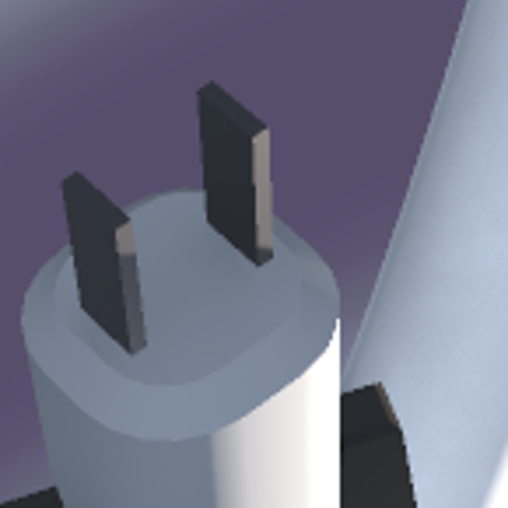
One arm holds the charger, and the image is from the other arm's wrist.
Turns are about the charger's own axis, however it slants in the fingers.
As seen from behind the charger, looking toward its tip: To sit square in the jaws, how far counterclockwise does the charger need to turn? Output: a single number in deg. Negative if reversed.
20.0
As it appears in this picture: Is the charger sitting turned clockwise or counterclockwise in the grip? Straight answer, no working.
counterclockwise
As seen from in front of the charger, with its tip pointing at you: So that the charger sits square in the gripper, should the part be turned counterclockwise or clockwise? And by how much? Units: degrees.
clockwise, 20.0 deg
